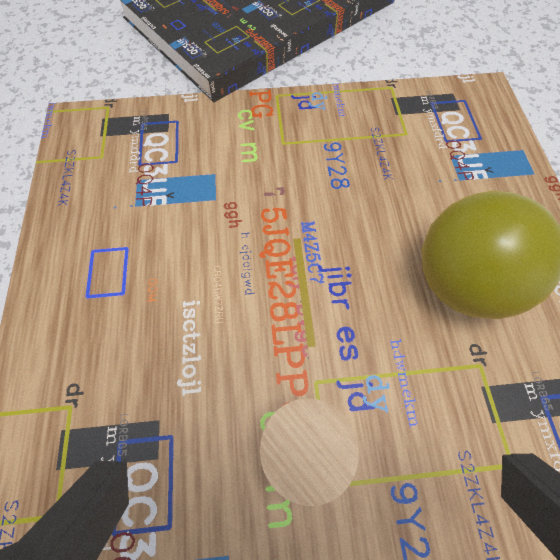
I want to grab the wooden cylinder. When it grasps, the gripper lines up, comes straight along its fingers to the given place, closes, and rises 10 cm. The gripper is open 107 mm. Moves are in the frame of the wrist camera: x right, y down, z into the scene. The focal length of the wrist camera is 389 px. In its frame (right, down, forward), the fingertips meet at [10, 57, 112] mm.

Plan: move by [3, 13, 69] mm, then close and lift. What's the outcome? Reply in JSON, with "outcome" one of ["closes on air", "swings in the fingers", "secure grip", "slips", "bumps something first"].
{"outcome": "secure grip"}

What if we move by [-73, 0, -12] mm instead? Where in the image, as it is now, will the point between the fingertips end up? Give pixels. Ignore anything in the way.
[33, 503]

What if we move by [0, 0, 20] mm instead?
[309, 448]

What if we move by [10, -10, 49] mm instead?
[328, 393]

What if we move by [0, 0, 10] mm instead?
[312, 462]
